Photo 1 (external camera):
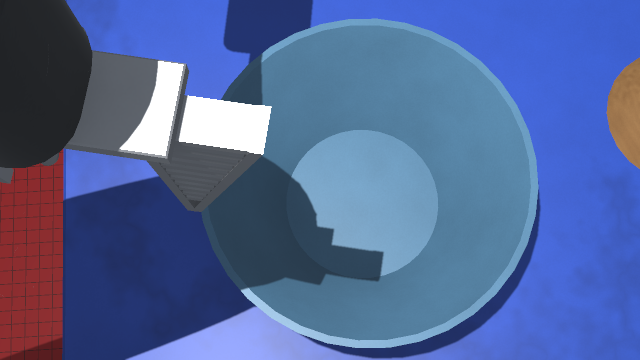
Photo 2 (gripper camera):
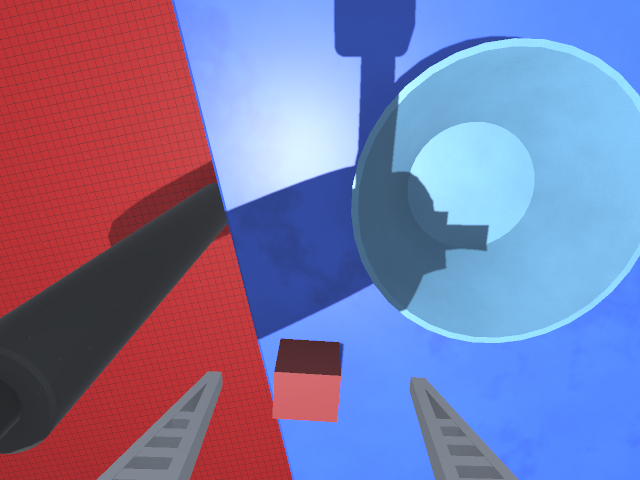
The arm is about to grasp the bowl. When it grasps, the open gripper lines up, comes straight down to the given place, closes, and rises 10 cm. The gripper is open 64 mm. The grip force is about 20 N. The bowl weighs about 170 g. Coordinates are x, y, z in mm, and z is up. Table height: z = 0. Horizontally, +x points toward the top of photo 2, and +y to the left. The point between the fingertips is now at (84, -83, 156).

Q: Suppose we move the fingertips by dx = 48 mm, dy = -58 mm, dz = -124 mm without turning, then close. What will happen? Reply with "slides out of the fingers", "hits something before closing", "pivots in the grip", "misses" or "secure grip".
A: hits something before closing

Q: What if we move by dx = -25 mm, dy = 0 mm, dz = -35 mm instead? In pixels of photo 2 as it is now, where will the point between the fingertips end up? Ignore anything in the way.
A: (317, 385)

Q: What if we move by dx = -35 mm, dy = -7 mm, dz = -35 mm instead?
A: (334, 404)

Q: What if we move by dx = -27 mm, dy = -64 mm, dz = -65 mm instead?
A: (448, 354)

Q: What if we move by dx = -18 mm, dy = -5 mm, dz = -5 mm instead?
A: (331, 416)

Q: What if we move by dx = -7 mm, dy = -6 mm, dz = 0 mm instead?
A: (332, 400)

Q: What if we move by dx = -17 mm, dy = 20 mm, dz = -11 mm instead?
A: (263, 403)
